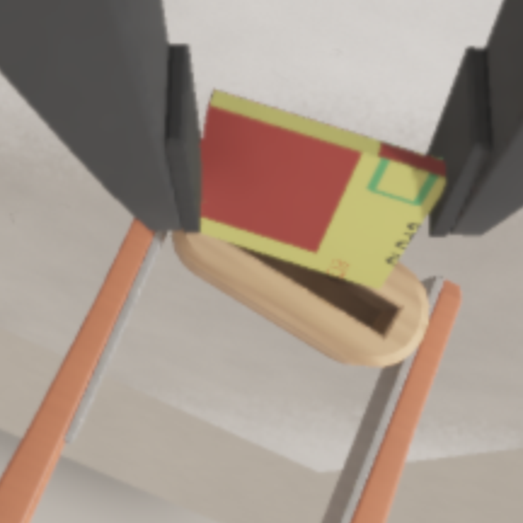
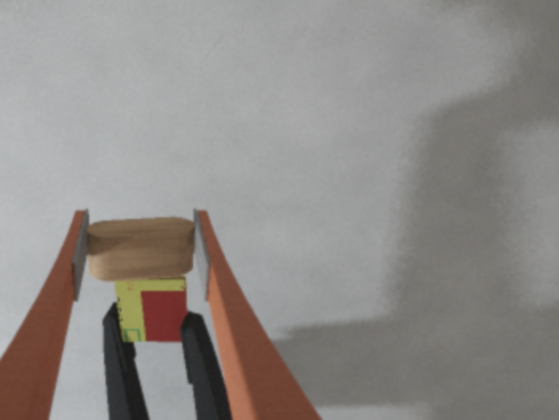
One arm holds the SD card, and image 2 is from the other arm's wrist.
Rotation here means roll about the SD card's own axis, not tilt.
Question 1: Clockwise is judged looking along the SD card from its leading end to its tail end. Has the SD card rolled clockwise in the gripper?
No
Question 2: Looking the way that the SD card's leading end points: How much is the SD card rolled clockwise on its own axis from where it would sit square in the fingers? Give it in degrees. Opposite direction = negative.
15
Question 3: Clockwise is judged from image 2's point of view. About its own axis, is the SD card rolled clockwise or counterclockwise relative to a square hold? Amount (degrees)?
Counterclockwise, 15 deg
